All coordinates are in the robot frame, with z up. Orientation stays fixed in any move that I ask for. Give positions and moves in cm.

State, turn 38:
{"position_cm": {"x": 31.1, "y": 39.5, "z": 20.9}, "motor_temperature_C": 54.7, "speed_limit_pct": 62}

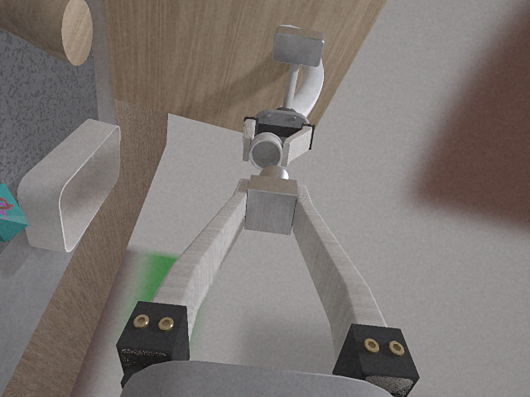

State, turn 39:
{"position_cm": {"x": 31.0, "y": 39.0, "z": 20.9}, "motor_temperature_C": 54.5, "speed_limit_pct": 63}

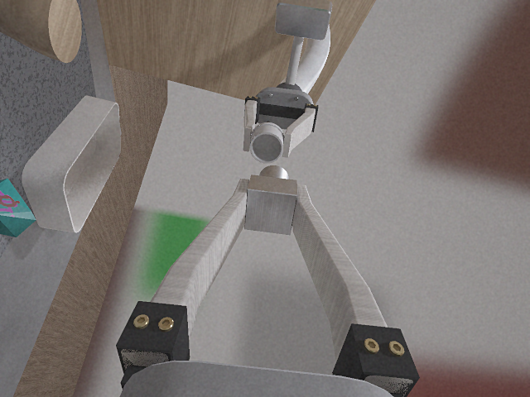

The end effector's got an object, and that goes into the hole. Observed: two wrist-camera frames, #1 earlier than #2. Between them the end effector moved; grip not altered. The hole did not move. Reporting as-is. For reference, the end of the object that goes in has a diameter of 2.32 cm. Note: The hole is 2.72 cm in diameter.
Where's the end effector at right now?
{"x": 31.0, "y": 39.0, "z": 20.9}
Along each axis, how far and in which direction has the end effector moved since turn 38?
{"x": -0.1, "y": -0.5, "z": 0.0}
